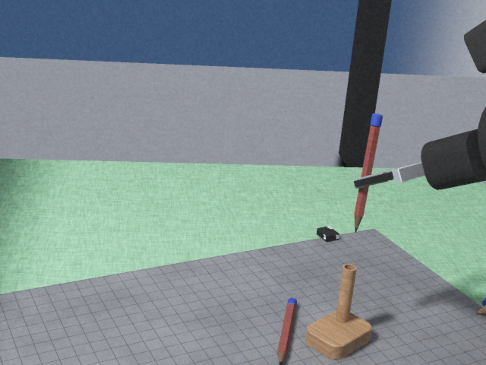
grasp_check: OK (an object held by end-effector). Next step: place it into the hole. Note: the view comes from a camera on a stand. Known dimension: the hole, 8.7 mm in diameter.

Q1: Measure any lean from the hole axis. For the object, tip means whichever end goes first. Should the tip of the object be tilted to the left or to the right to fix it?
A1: The tip should be tilted to the right.
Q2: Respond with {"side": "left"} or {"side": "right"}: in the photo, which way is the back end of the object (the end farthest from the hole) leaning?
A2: {"side": "right"}
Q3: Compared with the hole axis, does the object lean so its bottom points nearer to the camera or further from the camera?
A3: Nearer
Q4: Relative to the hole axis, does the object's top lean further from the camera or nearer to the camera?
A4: Further
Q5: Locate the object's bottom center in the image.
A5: (355, 232)
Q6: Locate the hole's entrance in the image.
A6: (349, 267)
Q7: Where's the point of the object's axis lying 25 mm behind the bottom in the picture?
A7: (361, 202)
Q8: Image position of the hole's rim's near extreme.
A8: (349, 269)
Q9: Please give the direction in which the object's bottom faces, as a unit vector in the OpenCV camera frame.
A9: [-0.14, 0.96, 0.23]
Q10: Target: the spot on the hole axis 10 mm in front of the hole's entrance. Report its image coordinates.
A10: (351, 256)
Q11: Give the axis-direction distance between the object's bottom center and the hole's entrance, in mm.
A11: 31.2 mm
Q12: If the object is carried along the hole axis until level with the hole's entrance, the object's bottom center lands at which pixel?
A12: (350, 266)
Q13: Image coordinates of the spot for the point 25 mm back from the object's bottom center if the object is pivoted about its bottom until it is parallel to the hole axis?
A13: (359, 203)
